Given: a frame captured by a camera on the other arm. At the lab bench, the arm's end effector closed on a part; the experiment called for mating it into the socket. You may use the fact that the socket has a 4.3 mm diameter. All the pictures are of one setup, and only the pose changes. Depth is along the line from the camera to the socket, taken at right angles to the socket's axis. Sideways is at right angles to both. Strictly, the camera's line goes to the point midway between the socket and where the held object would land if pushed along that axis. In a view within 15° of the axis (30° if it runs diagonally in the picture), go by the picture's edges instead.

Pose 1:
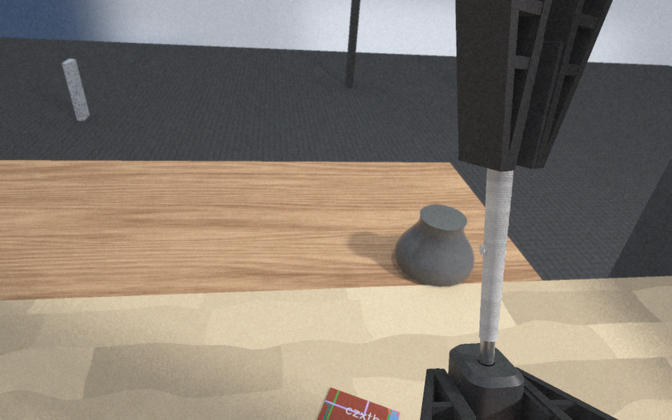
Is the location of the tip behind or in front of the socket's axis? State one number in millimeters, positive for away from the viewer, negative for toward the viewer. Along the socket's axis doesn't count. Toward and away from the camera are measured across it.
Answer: 0.0
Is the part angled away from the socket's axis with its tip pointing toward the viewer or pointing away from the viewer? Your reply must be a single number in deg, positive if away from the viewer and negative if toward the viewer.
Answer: 0
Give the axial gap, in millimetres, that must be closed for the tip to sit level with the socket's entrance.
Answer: 0.1 mm

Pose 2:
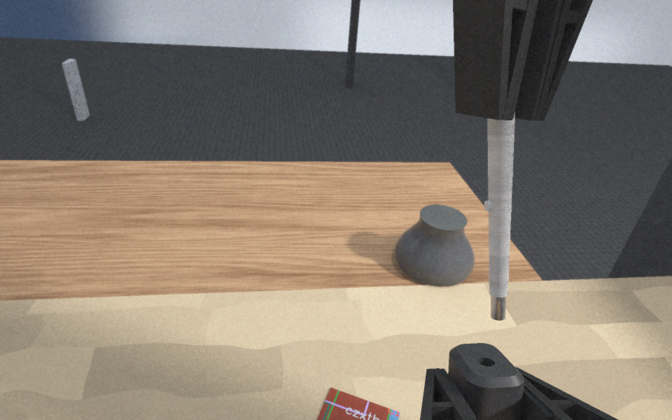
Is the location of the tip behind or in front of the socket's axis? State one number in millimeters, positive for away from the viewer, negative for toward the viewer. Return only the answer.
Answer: 3.5
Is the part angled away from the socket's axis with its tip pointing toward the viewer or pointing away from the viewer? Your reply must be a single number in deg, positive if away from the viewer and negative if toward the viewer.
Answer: 4
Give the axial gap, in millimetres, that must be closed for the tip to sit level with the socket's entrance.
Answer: 11.5 mm

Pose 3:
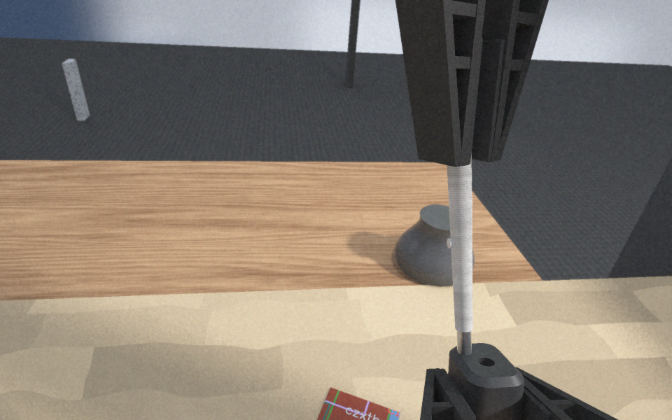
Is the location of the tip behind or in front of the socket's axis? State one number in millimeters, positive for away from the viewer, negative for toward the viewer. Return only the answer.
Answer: 1.6
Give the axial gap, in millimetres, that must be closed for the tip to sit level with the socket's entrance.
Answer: 1.0 mm

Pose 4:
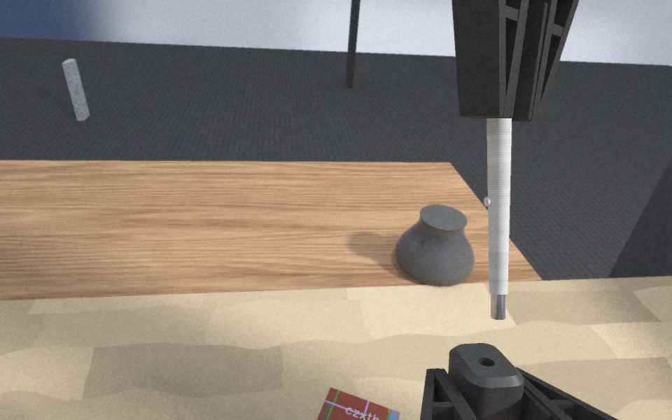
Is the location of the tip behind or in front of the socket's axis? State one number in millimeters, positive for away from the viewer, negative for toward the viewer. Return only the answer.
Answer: 3.1
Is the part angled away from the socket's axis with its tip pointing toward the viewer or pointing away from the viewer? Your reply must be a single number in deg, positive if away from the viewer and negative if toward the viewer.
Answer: -8
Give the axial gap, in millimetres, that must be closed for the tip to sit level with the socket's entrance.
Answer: 11.5 mm

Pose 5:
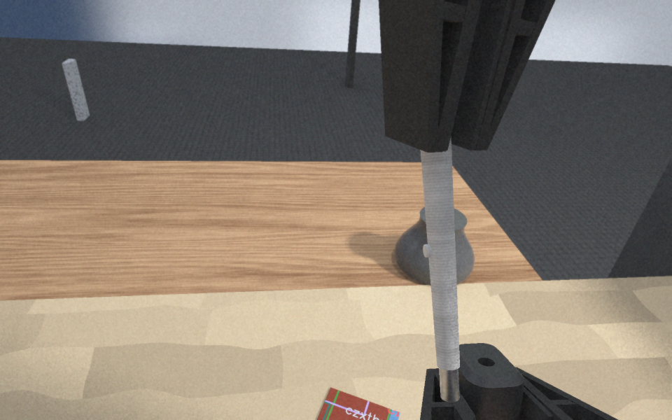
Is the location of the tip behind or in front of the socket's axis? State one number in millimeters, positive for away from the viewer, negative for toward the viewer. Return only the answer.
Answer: -28.4
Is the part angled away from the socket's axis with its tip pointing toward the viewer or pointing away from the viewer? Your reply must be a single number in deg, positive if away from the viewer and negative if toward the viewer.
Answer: -6
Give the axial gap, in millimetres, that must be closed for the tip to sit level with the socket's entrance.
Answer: 6.3 mm
